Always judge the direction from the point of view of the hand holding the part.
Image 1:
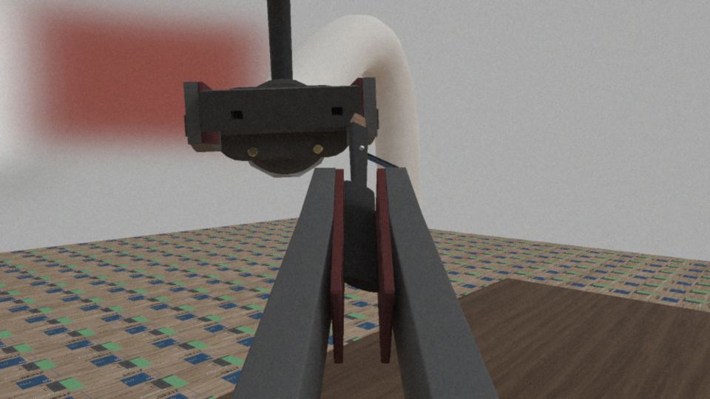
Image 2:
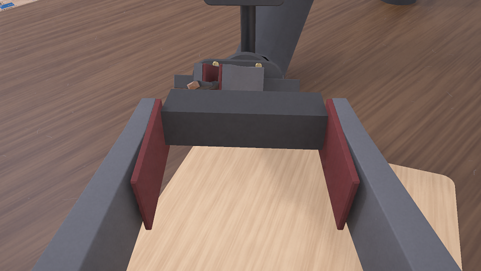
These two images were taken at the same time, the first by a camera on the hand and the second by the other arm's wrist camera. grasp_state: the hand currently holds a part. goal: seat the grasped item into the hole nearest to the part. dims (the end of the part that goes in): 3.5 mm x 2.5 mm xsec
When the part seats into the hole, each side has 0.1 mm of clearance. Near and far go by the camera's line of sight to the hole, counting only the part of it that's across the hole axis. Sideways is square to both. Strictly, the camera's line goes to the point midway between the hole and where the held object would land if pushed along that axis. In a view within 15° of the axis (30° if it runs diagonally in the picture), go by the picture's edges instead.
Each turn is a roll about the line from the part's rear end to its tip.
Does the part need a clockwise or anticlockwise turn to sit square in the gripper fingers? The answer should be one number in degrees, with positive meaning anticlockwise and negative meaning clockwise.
29
